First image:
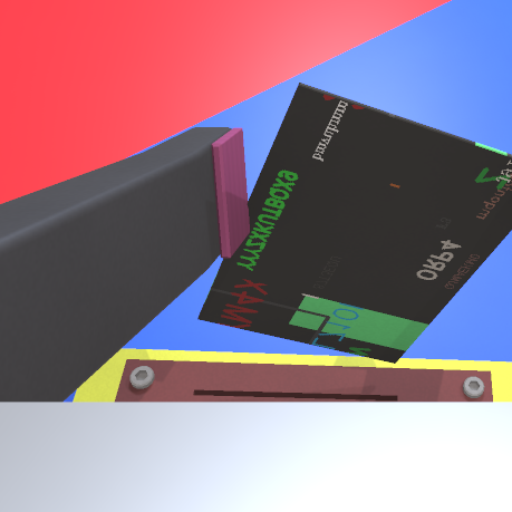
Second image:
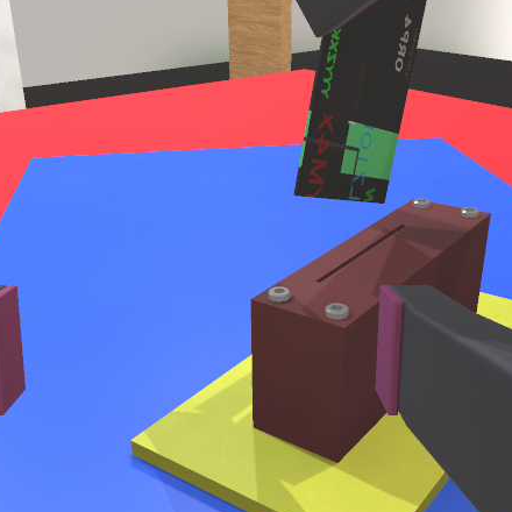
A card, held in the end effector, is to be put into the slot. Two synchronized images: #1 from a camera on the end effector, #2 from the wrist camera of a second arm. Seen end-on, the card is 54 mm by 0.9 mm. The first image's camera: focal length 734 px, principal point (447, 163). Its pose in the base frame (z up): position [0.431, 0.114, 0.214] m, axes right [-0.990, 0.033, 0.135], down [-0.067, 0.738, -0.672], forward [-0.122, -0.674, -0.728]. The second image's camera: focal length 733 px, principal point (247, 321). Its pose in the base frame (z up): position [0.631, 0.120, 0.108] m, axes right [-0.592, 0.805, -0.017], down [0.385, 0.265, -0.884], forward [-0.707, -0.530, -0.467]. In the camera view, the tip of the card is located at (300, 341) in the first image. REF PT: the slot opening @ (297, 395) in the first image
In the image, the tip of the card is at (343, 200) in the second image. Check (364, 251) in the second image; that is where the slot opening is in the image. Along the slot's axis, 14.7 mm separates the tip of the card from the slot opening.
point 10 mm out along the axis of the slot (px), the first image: (296, 378)
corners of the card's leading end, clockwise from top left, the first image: (203, 317), (390, 359), (390, 362), (202, 320)
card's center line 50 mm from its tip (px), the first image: (368, 236)
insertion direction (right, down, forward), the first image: [-0.13, 0.67, 0.73]
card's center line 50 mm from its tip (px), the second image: (377, 26)
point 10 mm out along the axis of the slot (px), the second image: (366, 220)
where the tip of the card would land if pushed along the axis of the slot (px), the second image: (341, 245)
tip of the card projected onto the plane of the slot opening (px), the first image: (301, 367)
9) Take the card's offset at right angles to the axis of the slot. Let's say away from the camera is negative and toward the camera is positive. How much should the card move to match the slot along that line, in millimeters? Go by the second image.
+4.1 mm
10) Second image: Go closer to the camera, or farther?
Closer.
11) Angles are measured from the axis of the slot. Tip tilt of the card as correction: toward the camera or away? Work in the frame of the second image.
As correction, the tip should be tilted 16° away from the camera.
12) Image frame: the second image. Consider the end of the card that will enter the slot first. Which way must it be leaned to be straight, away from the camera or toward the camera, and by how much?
Away from the camera, 16°
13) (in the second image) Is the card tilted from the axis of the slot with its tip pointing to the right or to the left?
left
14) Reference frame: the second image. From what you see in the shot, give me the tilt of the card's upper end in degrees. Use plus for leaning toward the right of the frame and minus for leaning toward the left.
8°
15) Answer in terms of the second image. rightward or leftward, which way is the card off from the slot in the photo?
leftward
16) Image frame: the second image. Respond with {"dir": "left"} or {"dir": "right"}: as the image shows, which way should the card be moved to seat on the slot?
{"dir": "right"}
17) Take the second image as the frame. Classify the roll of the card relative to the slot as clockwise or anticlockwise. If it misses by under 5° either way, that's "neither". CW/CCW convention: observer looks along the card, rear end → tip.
neither
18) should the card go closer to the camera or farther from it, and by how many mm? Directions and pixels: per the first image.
closer to the camera, 8.2 mm
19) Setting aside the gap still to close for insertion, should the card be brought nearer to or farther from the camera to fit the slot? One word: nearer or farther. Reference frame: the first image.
nearer
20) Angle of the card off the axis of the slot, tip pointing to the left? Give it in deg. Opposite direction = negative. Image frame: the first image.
+18
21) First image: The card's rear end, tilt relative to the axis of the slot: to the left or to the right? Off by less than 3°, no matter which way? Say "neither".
right
